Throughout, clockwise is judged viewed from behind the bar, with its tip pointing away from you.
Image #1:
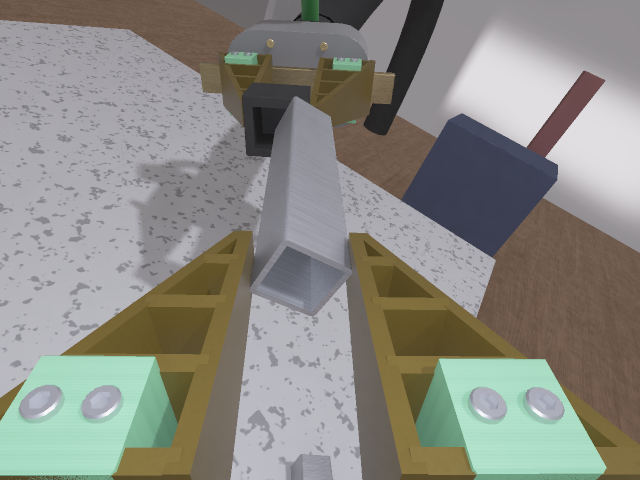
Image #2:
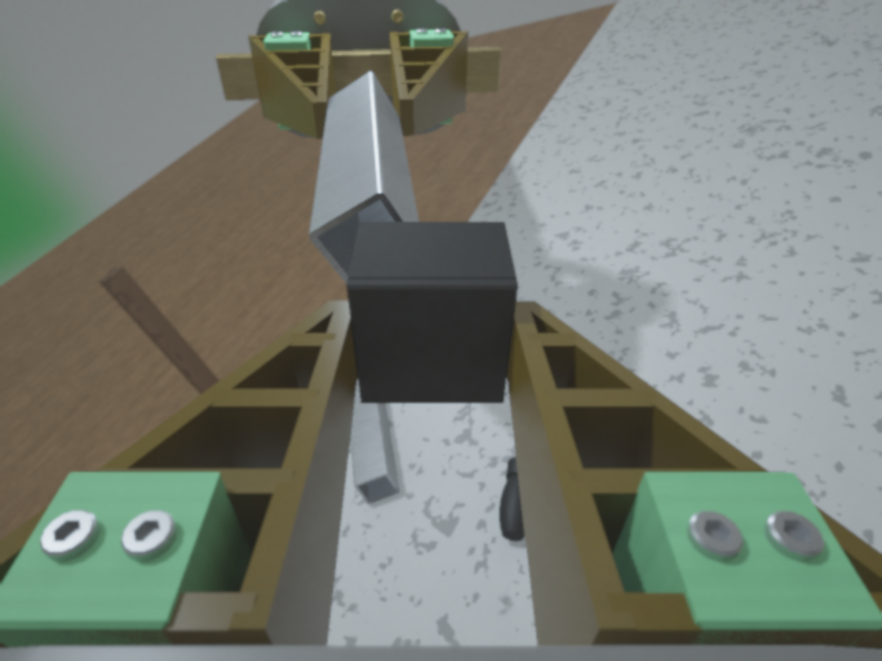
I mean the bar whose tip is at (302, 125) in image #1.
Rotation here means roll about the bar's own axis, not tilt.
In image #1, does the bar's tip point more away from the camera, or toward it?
Away
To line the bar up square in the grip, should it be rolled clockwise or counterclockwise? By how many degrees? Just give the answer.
29° counterclockwise
